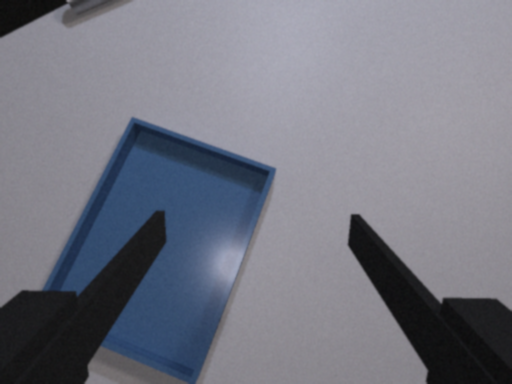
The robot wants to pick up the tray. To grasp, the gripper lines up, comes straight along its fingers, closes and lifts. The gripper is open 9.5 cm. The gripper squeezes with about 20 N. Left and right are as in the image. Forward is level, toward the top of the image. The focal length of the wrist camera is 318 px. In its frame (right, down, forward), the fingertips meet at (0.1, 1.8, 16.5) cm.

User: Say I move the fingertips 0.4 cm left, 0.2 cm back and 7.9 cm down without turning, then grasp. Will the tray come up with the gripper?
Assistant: Yes

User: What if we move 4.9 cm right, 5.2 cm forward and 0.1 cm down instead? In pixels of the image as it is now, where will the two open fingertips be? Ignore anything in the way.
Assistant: (260, 134) and (428, 137)

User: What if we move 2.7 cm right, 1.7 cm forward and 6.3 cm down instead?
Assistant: (228, 214) and (359, 216)

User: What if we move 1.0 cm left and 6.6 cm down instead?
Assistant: (176, 238) and (308, 240)

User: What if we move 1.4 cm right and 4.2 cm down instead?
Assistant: (205, 234) and (351, 237)
